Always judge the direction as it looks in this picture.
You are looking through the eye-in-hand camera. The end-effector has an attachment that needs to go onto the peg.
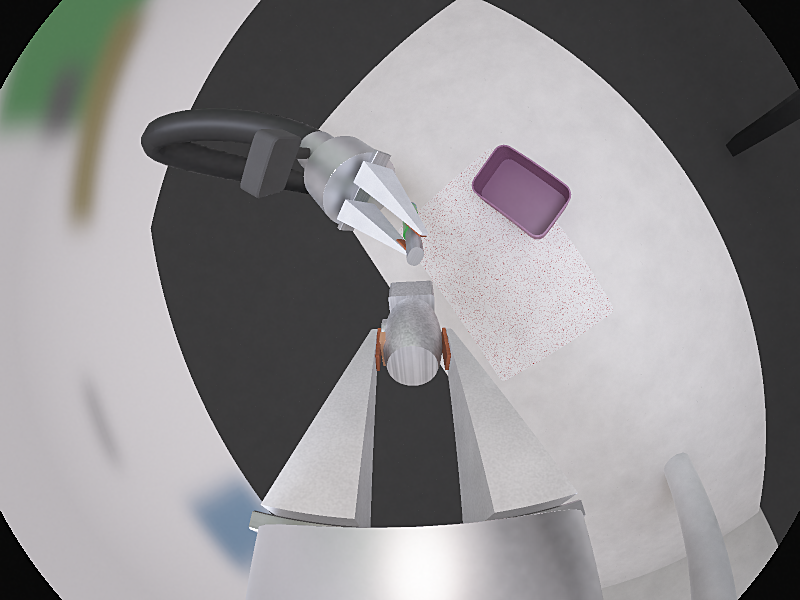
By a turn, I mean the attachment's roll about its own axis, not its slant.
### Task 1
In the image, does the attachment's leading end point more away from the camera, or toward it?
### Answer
Away
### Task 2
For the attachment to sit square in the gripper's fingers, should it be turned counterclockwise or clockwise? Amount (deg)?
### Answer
Clockwise, 4°
